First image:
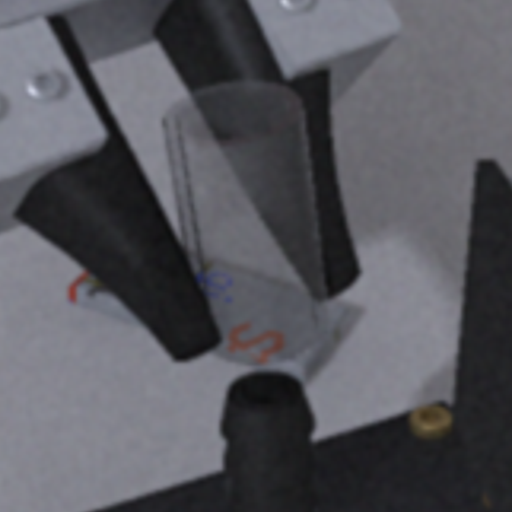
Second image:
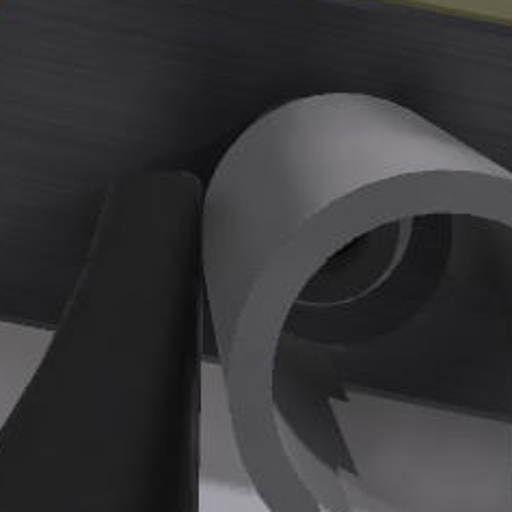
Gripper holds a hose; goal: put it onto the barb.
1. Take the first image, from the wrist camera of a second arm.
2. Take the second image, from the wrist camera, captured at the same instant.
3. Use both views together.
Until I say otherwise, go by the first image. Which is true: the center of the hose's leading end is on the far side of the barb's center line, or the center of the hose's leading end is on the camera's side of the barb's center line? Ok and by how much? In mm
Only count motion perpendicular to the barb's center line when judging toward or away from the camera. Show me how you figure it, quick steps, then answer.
Leading end at (263, 328), barb at (265, 390)
Gap along the axis ≈ 10.1 mm
Pushed straight on, it lands at (269, 397)
Its miss has a component of 7.3 px towards the camera
Scale that way ≈ 4.47 px/mm
Offset = 7.3 / 4.47 = 1.6 mm
=> 1.6 mm to the camera's side
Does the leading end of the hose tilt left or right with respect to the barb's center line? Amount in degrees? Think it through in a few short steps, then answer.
Leading end at (263, 328)
20 mm back along its center line: (242, 185)
If it were straight, that would be at (253, 181)
The difference has a component of 10.8 px left
At about 8.7 px/mm, that's 10.8 / 8.7 = 1.2 mm
Its rear end leans asin(1.2 / 20) = 3° that way, so its leading end points right
=> 3° right
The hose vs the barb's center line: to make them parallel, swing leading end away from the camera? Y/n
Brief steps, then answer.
Leading end at (263, 328)
20 mm back along its center line: (242, 185)
If it were straight, that would be at (253, 181)
The difference has a component of 3.2 px towards the camera
At about 3.89 px/mm, that's 3.2 / 3.89 = 0.8 mm
Its rear end leans asin(0.8 / 20) = 2° that way, so its leading end points away from the camera
=> No
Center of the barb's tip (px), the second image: (322, 228)
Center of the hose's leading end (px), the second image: (340, 233)
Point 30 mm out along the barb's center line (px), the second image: (352, 356)
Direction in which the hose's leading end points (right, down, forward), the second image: [-0.04, -0.04, 1.00]
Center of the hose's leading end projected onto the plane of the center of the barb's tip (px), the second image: (331, 203)
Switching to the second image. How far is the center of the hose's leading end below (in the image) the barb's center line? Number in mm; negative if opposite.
-1.6
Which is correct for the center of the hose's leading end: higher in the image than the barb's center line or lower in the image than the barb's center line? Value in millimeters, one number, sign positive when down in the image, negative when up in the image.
-1.6
